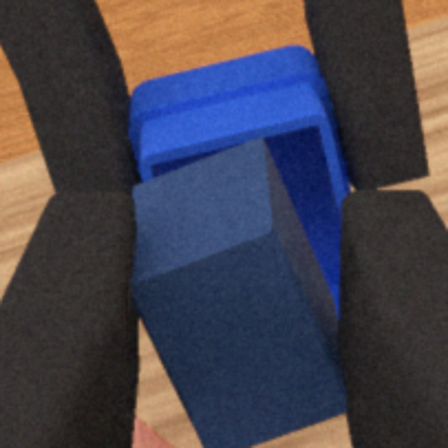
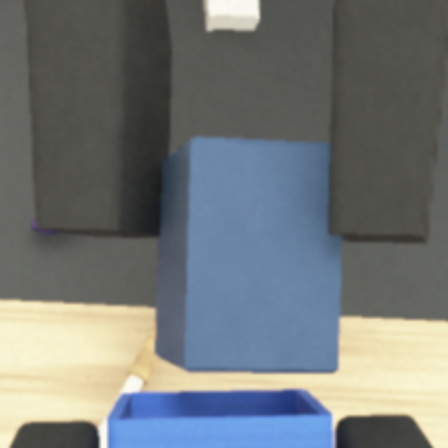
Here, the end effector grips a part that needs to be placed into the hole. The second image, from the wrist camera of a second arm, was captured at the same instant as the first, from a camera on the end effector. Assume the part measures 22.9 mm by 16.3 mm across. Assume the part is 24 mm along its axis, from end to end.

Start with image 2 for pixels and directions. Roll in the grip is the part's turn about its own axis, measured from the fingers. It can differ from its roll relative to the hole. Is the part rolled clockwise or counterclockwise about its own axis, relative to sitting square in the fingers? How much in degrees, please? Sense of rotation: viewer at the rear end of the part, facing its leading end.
23° counterclockwise
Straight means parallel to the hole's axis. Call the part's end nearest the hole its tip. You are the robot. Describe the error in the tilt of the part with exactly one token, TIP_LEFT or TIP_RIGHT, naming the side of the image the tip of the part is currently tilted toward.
TIP_LEFT
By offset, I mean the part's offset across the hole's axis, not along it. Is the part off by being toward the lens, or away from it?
Toward the lens, 3.4 mm.
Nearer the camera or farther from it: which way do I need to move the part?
Farther from it.
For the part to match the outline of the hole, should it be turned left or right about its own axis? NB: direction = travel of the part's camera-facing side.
Left
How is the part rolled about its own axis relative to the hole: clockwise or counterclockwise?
Counterclockwise
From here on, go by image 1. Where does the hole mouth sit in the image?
(259, 245)
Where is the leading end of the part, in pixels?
(235, 241)
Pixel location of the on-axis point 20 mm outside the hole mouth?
(275, 327)
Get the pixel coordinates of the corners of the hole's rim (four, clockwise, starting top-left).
(149, 165), (318, 124), (364, 322), (203, 360)
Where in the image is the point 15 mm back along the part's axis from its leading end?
(238, 304)
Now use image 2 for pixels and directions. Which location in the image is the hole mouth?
(216, 402)
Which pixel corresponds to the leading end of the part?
(239, 365)
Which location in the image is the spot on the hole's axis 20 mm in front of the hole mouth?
(213, 229)
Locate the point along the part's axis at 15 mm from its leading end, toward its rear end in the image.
(243, 232)
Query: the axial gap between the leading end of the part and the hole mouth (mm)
4.5
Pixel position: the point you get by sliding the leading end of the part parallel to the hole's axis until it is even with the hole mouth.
(240, 405)
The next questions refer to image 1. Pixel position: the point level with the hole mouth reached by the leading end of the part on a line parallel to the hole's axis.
(232, 225)
